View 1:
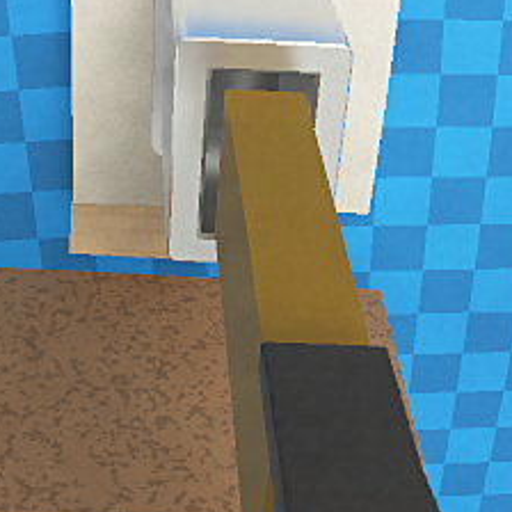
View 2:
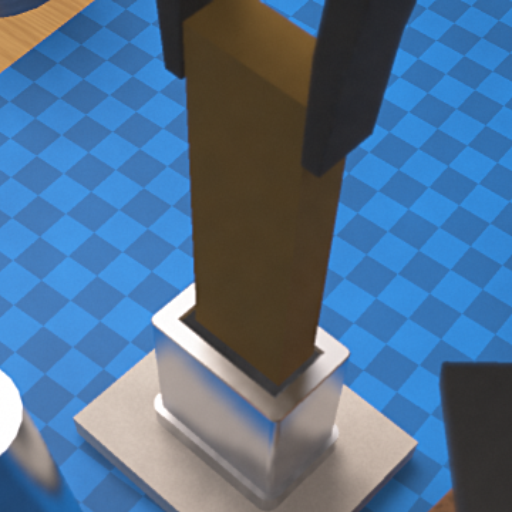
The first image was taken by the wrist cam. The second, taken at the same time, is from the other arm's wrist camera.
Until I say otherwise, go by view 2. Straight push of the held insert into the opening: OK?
Yes. It's lined up and straight, so guide it straight in.
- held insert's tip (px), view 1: (258, 164)
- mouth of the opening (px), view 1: (256, 158)
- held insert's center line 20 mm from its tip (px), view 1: (269, 227)
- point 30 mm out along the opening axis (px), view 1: (273, 257)
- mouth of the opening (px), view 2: (250, 335)
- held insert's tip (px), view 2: (254, 336)
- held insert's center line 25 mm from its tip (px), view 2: (258, 272)
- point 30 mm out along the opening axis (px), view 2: (254, 257)
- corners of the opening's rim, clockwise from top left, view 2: (181, 319), (227, 279), (320, 352), (275, 395)
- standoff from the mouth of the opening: 0.2 mm
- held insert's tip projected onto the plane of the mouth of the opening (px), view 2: (254, 337)
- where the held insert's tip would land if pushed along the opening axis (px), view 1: (258, 163)
